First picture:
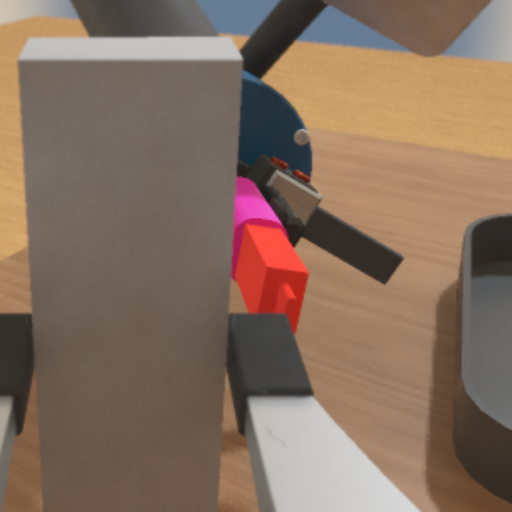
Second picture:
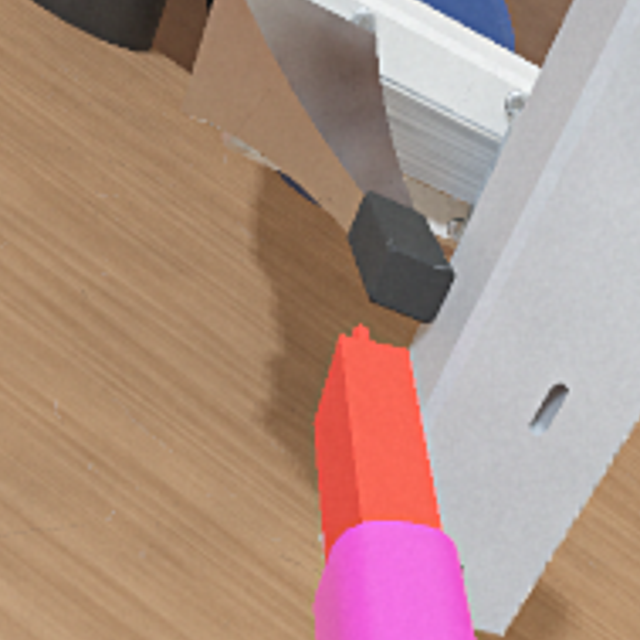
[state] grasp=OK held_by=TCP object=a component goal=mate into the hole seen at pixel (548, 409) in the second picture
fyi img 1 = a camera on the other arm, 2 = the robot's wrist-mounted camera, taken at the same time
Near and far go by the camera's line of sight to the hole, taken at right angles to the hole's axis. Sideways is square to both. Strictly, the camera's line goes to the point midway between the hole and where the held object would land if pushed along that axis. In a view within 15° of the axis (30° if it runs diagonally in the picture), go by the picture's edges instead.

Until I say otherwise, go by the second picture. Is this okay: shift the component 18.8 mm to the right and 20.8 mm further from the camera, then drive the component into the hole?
No. Tilt the component's back end 6.6° to the right and 5.7° nearer to the camera, pivoting on its tip. Turn it 8.7° clockwise, as seen from its back end. Then make that move, and slide it straight in.
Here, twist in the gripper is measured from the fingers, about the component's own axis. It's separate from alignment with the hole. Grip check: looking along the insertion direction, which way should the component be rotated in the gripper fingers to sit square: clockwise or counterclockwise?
Counterclockwise
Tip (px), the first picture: (288, 315)
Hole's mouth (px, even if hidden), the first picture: (126, 322)
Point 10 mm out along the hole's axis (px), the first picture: (126, 294)
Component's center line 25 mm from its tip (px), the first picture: (266, 271)
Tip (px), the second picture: (355, 349)
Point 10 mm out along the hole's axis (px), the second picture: (570, 449)
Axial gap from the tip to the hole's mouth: 3.1 mm
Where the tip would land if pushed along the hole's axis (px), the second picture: (351, 338)
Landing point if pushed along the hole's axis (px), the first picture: (291, 324)
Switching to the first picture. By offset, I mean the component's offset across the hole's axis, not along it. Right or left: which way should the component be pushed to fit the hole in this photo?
It should be pushed to the left.
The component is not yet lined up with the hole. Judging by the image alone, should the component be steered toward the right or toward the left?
Toward the left
